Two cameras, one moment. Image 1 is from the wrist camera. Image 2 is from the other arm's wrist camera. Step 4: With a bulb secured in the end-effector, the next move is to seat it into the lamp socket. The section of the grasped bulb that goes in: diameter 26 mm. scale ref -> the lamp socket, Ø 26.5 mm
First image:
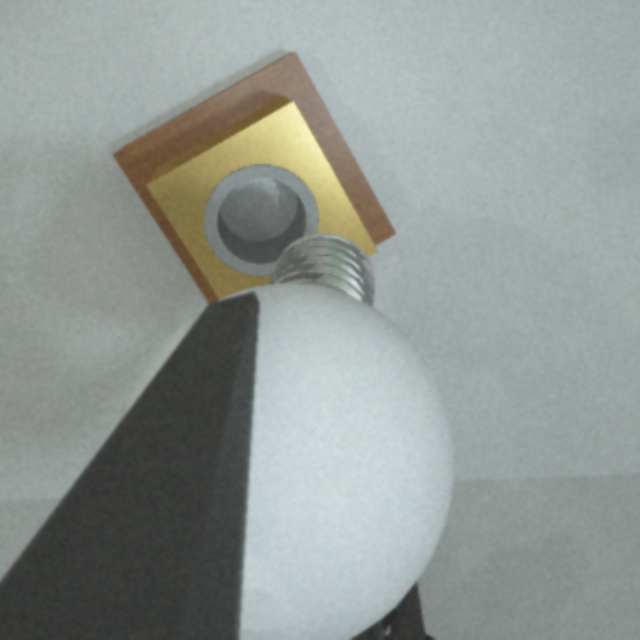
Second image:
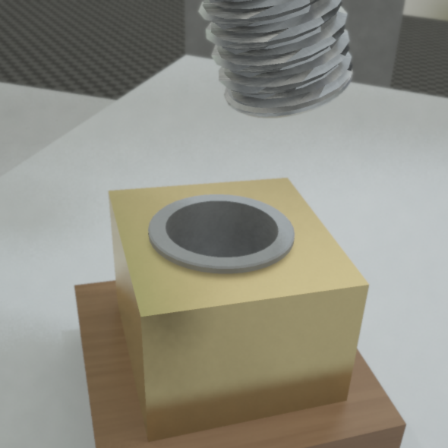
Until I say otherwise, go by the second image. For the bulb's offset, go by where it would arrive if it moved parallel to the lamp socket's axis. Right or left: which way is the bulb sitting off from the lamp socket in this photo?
right
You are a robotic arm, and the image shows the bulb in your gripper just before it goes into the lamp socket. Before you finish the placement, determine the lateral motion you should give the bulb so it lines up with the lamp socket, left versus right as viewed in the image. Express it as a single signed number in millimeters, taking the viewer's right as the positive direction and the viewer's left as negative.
-12.3 mm
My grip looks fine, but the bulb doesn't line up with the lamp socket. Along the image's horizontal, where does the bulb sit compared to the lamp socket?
To the right of it.
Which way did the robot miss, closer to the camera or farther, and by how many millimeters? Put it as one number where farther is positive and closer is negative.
-8.3 mm
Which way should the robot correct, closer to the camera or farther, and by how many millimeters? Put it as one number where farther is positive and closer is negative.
+8.3 mm
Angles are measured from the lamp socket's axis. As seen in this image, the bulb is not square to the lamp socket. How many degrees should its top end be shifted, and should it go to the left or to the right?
16 degrees, to the right
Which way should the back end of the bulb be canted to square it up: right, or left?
It should be canted right.
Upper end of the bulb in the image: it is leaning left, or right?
left
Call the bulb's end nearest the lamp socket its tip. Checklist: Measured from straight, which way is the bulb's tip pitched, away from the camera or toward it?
The tip is pitched 8° away from the camera.
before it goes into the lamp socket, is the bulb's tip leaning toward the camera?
no
